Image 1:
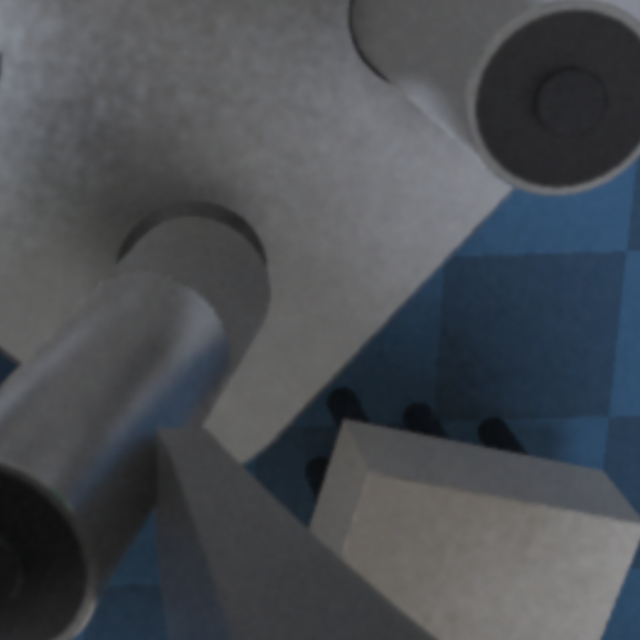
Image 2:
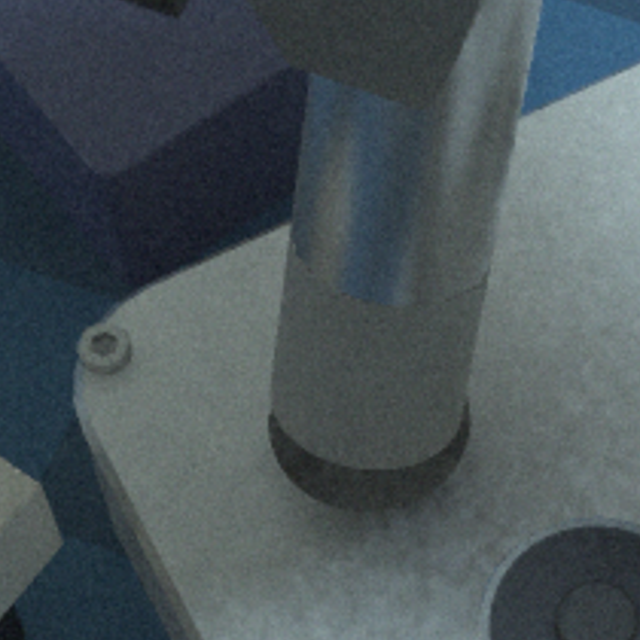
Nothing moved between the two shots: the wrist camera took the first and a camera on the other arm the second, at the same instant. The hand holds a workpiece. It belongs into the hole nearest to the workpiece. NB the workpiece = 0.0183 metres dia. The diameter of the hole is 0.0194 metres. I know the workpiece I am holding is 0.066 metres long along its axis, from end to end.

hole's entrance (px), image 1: (191, 273)
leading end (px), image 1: (198, 286)
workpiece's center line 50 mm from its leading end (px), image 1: (55, 474)
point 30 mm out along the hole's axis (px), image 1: (225, 377)
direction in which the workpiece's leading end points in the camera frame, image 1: [0.35, -0.26, 0.90]
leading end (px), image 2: (365, 403)
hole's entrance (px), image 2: (369, 420)
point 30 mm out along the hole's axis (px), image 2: (352, 269)
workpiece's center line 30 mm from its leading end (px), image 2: (405, 157)
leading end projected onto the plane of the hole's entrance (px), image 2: (367, 423)
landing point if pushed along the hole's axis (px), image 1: (194, 273)

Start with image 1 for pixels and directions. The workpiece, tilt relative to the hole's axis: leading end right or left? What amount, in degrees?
right, 21°

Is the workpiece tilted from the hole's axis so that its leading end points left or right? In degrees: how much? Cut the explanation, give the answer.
right, 21°

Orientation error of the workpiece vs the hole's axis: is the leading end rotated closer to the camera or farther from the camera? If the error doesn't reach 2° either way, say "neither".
farther

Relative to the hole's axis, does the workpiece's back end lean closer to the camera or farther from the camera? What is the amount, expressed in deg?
closer, 8°
